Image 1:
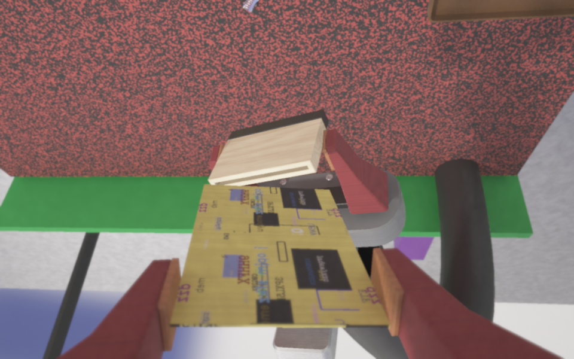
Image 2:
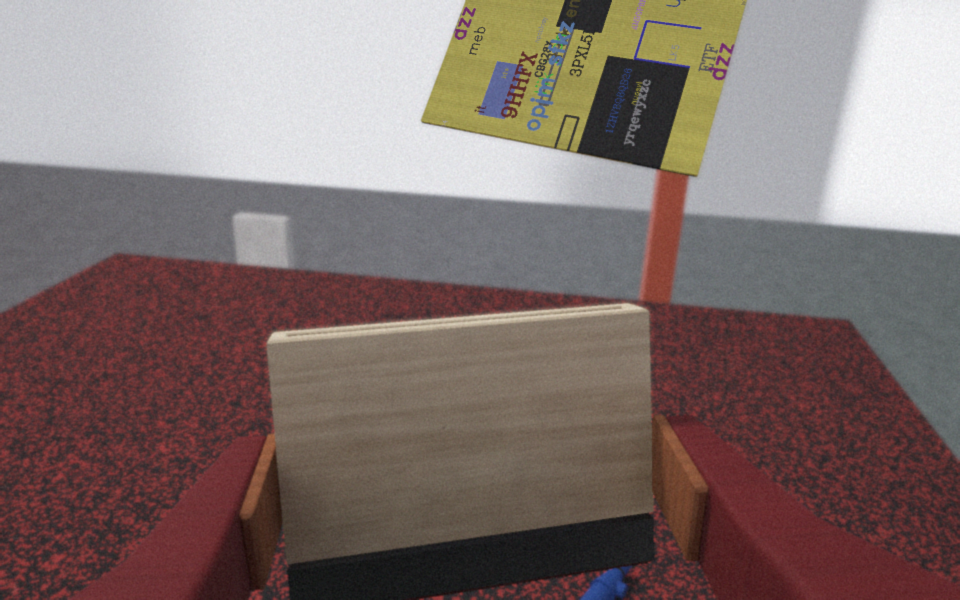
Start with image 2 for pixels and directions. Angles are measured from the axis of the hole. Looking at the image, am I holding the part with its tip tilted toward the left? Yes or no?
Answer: Yes
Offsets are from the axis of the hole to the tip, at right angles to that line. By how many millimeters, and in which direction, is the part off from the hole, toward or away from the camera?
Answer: 20.2 mm away from the camera
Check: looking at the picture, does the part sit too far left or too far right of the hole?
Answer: Too far right
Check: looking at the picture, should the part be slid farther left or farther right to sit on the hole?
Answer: Farther left
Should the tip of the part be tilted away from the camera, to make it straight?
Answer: Yes
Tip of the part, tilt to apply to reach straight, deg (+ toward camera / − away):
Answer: -20°
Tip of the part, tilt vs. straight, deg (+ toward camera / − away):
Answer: 20°
